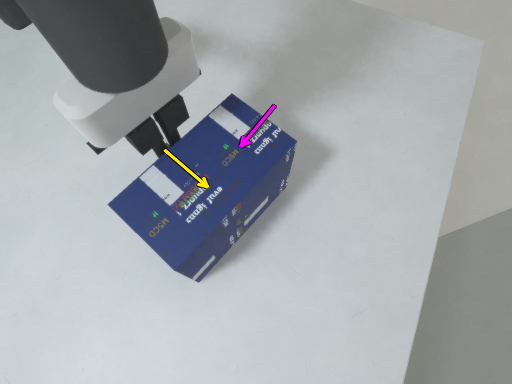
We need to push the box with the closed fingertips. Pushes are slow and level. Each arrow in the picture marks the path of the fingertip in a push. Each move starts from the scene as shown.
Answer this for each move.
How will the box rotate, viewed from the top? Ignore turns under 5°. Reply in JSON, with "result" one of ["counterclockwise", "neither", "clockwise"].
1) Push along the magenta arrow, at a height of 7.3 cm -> {"result": "neither"}
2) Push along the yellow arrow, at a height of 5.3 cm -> {"result": "neither"}
